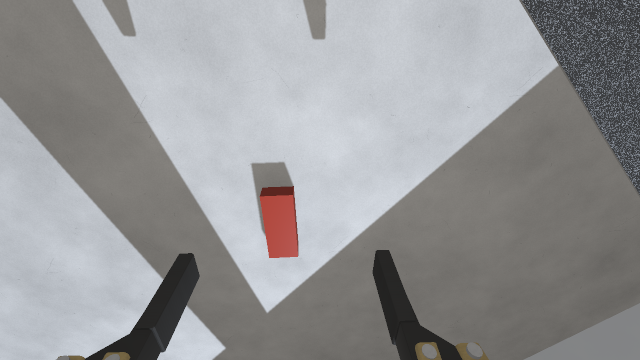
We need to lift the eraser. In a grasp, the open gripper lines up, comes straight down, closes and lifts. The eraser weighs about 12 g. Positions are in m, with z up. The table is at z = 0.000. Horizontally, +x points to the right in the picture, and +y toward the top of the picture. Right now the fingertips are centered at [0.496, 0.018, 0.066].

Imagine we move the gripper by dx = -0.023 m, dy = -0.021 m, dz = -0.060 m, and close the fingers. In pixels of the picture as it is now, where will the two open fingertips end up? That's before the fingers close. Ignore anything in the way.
[202, 225] and [321, 223]

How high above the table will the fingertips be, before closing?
0.006 m

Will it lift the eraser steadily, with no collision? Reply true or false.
true
